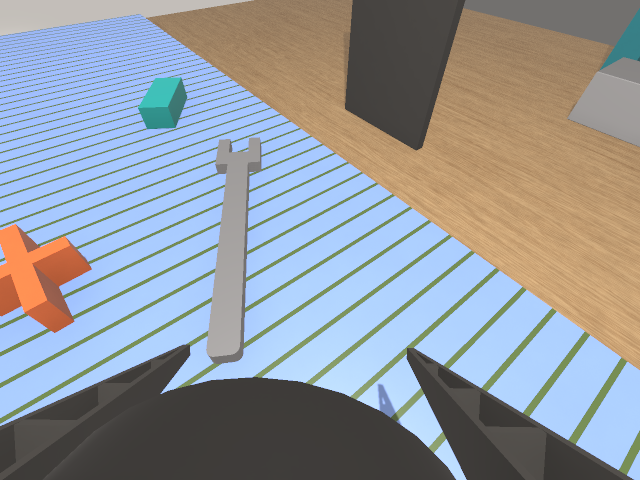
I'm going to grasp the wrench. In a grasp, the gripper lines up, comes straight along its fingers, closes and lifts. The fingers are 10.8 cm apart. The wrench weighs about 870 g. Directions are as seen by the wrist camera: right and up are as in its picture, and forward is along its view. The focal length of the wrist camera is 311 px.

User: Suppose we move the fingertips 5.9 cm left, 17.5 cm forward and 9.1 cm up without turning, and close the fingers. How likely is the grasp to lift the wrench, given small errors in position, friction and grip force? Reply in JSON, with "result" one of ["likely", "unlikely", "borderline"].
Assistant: {"result": "likely"}

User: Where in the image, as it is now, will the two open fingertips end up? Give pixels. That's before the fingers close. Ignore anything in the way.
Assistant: [203, 205] and [305, 207]

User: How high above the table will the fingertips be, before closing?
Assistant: 0.8 cm

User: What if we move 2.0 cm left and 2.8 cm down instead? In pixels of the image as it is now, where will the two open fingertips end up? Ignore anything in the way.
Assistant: [149, 405] and [365, 408]

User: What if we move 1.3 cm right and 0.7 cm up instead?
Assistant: [216, 335] and [433, 338]

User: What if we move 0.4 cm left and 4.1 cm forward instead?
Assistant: [210, 327] and [382, 329]

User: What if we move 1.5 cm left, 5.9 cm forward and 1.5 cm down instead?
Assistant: [203, 340] and [360, 343]
